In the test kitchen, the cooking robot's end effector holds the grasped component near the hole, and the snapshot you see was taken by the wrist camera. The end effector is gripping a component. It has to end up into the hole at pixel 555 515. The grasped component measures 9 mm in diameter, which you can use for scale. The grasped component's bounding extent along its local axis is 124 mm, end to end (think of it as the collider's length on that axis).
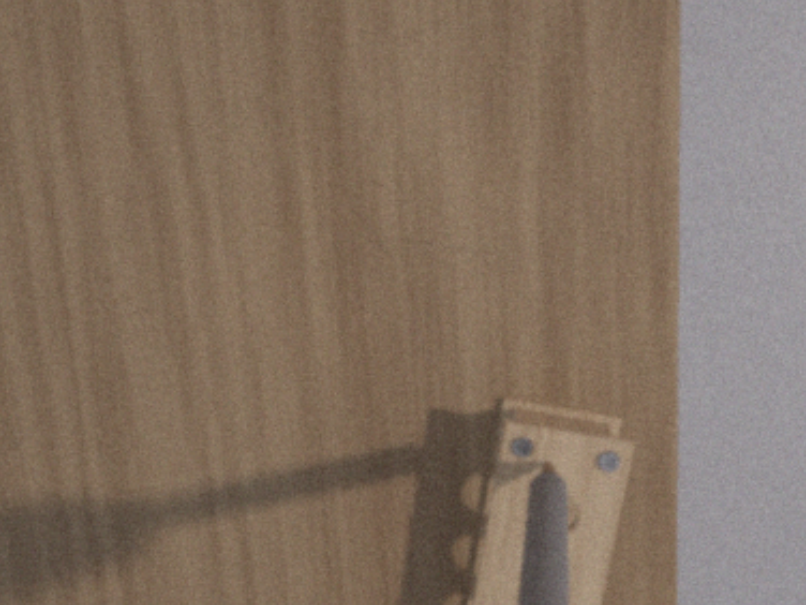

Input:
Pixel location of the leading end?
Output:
(549, 463)

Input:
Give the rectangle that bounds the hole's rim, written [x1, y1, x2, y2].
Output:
[532, 494, 577, 536]

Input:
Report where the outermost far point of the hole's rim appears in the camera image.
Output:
(558, 536)

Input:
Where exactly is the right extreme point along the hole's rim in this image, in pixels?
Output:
(577, 512)

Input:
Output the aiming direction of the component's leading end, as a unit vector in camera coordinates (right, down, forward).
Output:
[0.08, -0.25, 0.97]

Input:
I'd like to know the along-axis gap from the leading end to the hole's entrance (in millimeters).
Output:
0.2 mm

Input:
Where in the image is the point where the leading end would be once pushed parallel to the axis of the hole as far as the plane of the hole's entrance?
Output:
(549, 462)

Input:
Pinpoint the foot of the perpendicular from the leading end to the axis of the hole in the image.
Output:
(555, 516)

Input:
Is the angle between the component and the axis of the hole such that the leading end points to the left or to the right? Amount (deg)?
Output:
right, 4°

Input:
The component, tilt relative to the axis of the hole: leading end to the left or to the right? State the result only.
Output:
right

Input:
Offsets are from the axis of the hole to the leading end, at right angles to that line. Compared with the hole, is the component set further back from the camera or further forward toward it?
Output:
Further forward

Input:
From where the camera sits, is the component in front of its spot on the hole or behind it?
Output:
in front

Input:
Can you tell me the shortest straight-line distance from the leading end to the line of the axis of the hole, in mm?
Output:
14.1 mm
